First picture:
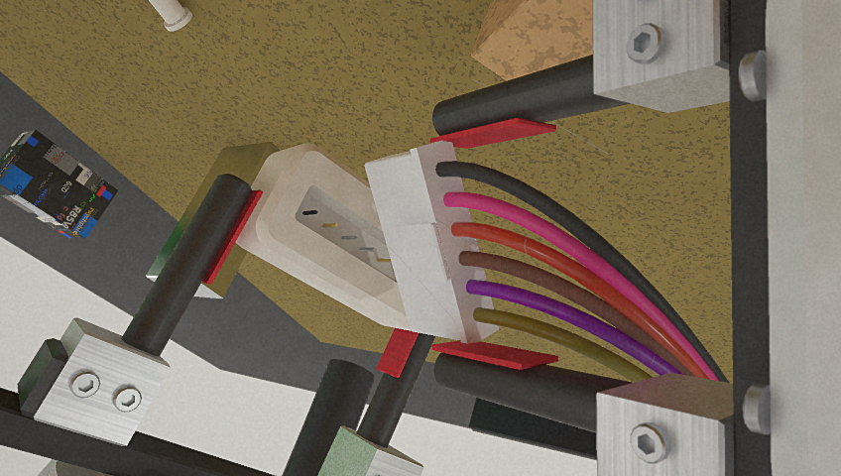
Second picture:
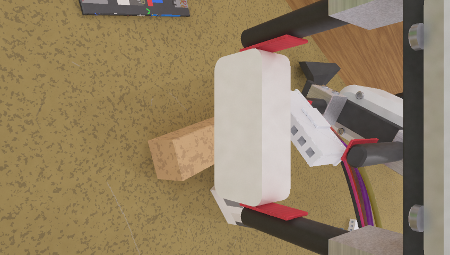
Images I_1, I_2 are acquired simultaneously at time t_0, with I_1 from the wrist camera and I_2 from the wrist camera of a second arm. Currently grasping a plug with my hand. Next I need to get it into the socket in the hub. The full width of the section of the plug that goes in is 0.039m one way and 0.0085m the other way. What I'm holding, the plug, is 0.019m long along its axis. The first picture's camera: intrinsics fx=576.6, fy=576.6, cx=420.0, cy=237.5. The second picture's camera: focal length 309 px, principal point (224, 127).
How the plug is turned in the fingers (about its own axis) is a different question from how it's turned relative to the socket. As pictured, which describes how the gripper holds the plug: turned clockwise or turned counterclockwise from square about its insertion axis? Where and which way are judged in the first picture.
It's held turned counterclockwise from square.
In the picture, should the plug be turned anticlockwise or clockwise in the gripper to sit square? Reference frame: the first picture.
clockwise
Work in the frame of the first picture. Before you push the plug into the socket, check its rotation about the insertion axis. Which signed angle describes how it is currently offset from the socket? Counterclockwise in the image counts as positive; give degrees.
-42.7°
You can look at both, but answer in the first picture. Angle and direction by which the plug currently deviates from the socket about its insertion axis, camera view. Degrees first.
42.7° clockwise
